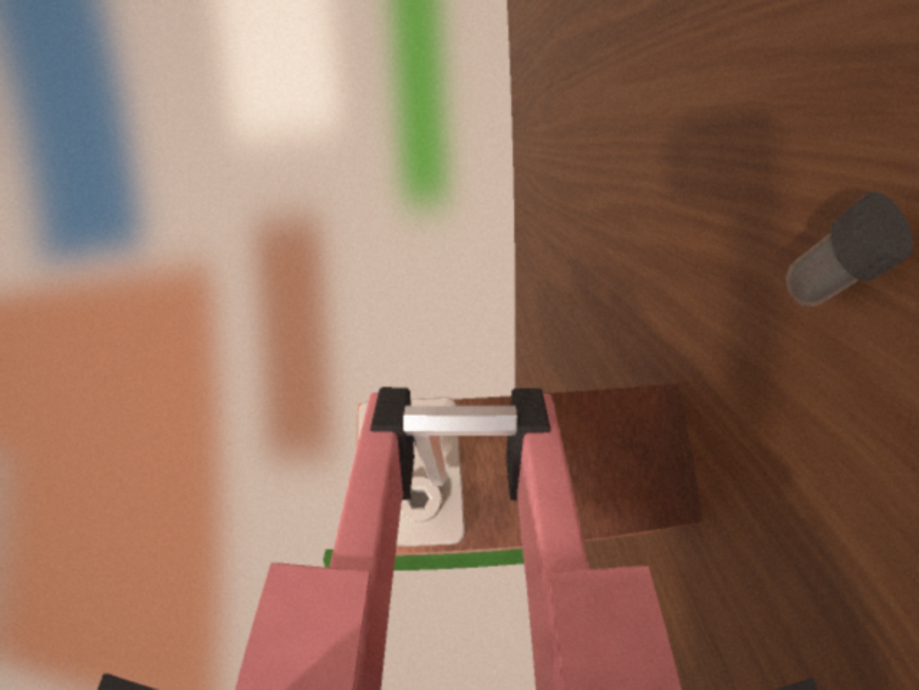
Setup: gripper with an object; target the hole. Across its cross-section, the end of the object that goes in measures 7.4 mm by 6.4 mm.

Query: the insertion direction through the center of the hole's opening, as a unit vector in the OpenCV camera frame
[0.00, 0.43, 0.90]
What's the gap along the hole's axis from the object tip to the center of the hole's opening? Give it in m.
Unclear when looking along the axis: roughly 0.0000 to 0.0110 m. A look from the side would help.
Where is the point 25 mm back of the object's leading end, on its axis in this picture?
(432,461)
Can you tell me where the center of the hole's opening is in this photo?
(418,498)
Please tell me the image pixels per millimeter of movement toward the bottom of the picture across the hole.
2.6
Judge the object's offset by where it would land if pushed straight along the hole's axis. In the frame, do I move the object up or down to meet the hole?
down
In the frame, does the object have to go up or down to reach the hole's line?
It has to go down in the frame.
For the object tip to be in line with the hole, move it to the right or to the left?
left
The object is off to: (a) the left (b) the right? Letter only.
b
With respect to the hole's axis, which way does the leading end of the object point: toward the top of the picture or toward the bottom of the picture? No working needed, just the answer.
down
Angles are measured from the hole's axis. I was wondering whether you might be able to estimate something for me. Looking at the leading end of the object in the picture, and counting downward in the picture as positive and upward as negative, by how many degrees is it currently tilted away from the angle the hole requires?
+2°
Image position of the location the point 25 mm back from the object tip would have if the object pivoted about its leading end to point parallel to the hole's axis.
(433,463)
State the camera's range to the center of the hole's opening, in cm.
19.2 cm
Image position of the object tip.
(437,477)
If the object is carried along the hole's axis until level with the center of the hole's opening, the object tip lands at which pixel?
(437,479)
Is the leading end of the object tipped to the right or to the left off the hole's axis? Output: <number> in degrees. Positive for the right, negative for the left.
1
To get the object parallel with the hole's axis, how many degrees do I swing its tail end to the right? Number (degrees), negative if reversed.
1
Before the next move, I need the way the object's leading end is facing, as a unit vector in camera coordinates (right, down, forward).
[0.02, 0.46, 0.89]
